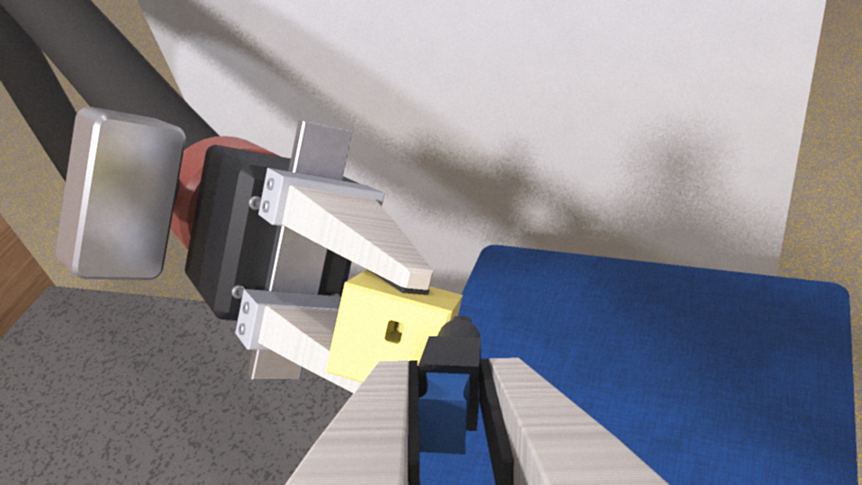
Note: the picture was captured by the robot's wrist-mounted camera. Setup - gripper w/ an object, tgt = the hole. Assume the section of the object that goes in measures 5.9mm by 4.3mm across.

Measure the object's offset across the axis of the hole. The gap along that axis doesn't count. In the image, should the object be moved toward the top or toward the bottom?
Bottom
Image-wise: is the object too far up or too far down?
Too far up
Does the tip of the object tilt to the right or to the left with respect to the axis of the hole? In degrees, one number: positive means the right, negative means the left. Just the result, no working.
-4.5
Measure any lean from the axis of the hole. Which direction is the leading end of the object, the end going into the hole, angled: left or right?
left
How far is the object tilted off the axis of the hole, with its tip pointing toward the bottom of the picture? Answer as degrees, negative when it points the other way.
-1.0
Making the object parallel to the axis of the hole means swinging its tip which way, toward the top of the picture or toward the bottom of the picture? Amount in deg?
down, 1.0°
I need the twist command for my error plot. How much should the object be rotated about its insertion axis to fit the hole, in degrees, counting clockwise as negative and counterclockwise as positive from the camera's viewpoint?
-12.3°
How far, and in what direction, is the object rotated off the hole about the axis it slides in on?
12.3 degrees counterclockwise
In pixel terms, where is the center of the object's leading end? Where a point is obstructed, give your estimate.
(461, 328)
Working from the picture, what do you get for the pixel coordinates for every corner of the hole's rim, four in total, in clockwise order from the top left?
(388, 318), (404, 323), (399, 345), (383, 340)
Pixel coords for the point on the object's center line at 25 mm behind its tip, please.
(455, 361)
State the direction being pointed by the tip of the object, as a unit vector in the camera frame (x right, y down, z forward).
[0.09, -0.14, 0.99]
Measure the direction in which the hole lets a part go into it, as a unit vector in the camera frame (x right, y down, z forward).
[0.17, -0.12, 0.98]
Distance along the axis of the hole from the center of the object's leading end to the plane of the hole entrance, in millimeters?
20.8 mm
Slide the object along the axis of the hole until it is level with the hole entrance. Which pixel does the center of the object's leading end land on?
(472, 309)
